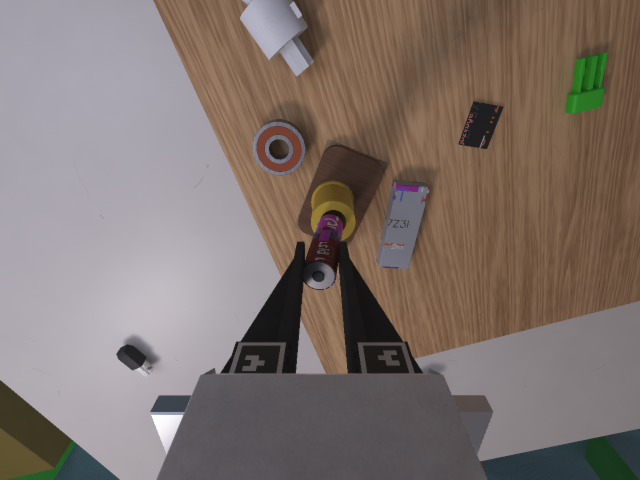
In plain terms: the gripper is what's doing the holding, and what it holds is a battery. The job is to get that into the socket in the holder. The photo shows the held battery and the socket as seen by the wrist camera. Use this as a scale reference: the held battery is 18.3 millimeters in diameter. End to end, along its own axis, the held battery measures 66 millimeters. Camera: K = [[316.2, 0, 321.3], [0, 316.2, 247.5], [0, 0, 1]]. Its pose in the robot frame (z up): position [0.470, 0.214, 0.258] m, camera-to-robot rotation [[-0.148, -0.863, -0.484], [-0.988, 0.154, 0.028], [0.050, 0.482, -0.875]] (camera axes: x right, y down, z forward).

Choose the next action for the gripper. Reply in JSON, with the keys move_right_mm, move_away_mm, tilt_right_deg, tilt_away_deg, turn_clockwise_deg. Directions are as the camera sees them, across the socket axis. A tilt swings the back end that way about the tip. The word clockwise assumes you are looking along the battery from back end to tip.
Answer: {"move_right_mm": 2.1, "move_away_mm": -1.5, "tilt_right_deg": 5, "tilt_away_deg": 0, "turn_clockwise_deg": 0}
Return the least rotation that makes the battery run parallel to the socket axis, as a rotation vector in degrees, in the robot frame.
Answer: [5, -1, 0]
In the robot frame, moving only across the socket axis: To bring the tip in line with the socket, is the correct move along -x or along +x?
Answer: +x
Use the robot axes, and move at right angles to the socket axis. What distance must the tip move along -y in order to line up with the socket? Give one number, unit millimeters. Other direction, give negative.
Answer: 2.3
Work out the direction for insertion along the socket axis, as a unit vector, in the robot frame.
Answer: [-0.04, -0.07, -1.00]
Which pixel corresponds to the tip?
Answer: (330, 226)
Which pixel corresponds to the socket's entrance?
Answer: (333, 222)
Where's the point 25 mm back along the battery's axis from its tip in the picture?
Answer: (326, 242)
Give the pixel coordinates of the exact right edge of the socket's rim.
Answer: (346, 222)
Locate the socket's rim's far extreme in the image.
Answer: (333, 234)
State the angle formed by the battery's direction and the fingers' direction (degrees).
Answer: 7
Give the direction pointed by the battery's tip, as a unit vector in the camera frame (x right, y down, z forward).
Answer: [0.12, -0.45, 0.88]
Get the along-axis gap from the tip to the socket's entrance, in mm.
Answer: 3.7
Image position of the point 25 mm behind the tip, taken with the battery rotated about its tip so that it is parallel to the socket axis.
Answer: (330, 242)
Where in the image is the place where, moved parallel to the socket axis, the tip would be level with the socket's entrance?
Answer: (330, 224)
